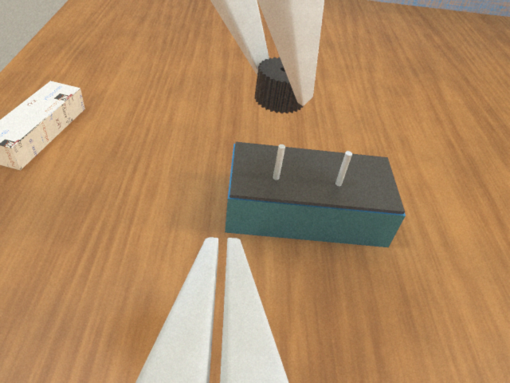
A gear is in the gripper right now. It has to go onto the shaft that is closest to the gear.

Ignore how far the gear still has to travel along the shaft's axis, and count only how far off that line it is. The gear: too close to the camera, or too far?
Too close
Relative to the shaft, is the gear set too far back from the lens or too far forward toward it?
Too far forward toward the lens, 9.4 mm.
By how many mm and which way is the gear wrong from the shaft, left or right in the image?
7.6 mm left
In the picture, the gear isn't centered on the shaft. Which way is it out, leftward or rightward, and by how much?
Leftward, 7.6 mm
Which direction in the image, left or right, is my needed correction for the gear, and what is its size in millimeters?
Right, 7.6 mm
